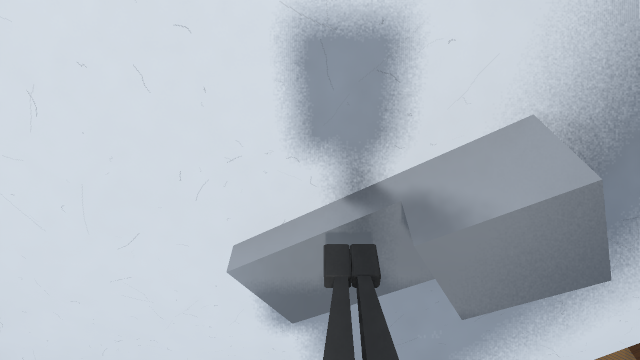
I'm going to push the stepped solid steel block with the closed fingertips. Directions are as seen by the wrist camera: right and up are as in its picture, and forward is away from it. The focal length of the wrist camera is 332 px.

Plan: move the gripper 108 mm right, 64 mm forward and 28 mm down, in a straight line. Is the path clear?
No.

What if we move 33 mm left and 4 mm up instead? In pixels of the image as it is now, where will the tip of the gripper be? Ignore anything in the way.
(264, 240)

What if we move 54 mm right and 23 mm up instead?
(487, 189)

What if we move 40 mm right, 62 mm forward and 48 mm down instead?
(410, 310)
